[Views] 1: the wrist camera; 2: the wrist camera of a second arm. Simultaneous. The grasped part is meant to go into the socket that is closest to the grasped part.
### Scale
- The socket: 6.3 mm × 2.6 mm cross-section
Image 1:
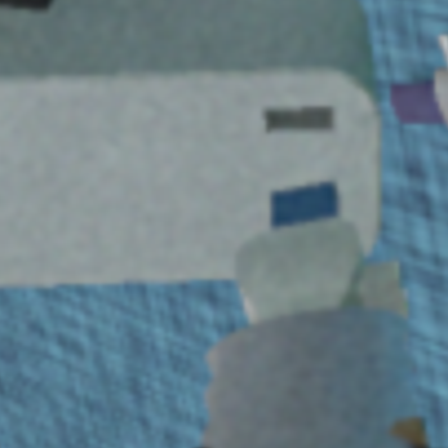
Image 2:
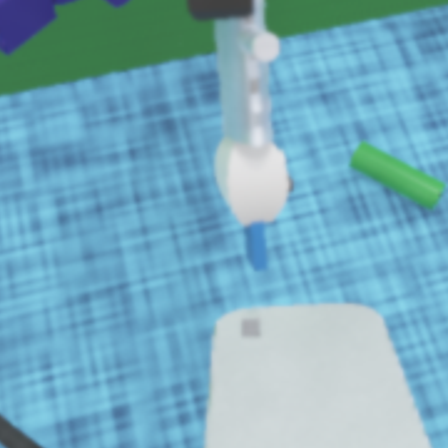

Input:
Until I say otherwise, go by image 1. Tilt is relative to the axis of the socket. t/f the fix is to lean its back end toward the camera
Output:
false
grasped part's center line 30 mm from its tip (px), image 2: [240, 42]
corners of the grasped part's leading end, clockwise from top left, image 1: [271, 191], [335, 179], [339, 196], [276, 208]
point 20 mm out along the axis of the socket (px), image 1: [307, 267]
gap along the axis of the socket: 9.2 mm
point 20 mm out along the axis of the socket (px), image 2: [244, 188]
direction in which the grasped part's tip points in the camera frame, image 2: [0.05, 0.96, 0.27]

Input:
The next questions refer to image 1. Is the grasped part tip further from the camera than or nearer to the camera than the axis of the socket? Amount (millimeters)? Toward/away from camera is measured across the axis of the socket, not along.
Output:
further, 1.2 mm

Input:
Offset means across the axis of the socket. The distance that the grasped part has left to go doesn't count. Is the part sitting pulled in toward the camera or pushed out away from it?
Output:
Pushed out away from the camera, 1.2 mm.
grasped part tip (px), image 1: [305, 193]
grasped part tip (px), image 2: [256, 263]
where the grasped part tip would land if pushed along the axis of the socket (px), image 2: [259, 326]
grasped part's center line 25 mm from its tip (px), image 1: [309, 406]
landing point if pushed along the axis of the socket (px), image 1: [302, 129]

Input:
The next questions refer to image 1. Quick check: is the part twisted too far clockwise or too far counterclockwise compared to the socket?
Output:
counterclockwise

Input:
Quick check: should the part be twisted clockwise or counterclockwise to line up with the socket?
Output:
clockwise
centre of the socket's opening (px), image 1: [300, 119]
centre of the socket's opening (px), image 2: [251, 327]
